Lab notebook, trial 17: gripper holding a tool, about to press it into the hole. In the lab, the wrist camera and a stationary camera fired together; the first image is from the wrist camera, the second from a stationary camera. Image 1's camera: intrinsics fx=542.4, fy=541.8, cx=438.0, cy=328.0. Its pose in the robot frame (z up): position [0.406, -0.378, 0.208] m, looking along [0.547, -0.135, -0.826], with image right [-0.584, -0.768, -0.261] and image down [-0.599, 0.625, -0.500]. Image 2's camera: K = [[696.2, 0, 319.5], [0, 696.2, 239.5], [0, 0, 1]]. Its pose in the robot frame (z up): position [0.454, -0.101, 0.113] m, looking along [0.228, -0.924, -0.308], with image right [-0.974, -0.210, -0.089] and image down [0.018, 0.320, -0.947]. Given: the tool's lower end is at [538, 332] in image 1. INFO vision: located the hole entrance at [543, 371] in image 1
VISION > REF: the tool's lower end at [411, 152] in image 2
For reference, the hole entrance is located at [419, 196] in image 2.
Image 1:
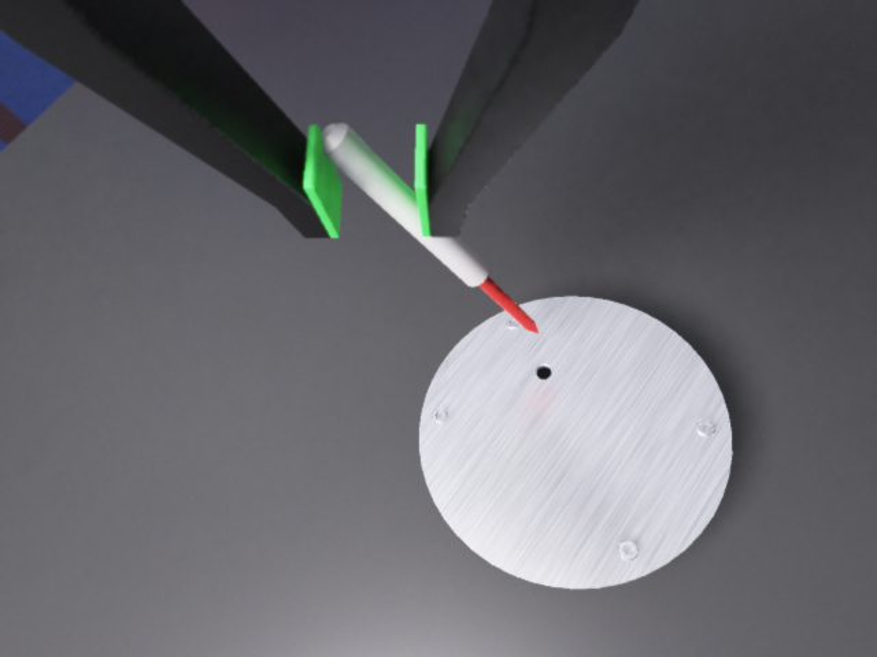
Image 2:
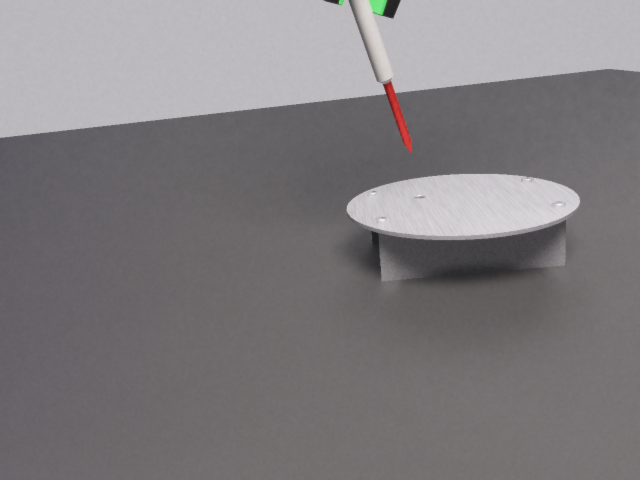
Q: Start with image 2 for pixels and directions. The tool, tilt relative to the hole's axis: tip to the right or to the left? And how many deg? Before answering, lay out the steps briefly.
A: Tip at [411, 152]
50 mm back along its center line: [377, 54]
If it were straight, that would be at [405, 43]
The difference has a component of 28.3 px to the left
At about 2.27 px/mm, that's 28.3 / 2.27 = 12.5 mm
Its top leans asin(12.5 / 50) = 14° that way, so its tip points to the right
=> 14° right

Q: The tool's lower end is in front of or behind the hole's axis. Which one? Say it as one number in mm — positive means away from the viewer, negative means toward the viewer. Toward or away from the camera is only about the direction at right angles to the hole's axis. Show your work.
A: Image 2: tip at [411, 152], hole at [419, 196]
Image 1: tip at [538, 332], hole at [543, 371]
Let g be the gap along the axis, d the offset away from image 2's camera, and s the offset to the right in image 2
s ≈ -3.0 mm
In image 2 it looks 20.9 mm out along the axis: 0.97 g + 0.26 d = 20.9
In image 1 it looks 1.1 mm across the axis (right is positive): 0.8 d + 0.6 s = 1.1
Solving: g = 20.6 mm, d = 3.6 mm
=> 3.6

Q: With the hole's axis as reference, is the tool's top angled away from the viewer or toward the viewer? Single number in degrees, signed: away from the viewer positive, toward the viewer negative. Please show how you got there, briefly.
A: If it were straight, the tool would be seen about 79° from end-on
It's seen about 65° from end-on
Its top leans 79 - 65 = 14° toward the viewer, so its tip points away from the viewer
=> -14

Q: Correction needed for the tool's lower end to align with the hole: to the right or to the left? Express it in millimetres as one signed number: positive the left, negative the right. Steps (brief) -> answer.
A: Tip at [411, 152], hole at [419, 196]
Gap along the axis ≈ 20.7 mm
Pushed straight in, it lands at [413, 195]
Its miss has a component of 6.3 px to the left
Scale that way ≈ 2.11 px/mm
Offset = 6.3 / 2.11 = 3.0 mm
=> -3.0
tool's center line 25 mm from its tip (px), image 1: [501, 297]
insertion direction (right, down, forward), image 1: [0.26, 0.50, 0.83]
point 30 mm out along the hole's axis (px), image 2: [416, 134]
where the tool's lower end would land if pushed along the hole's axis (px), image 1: [544, 360]
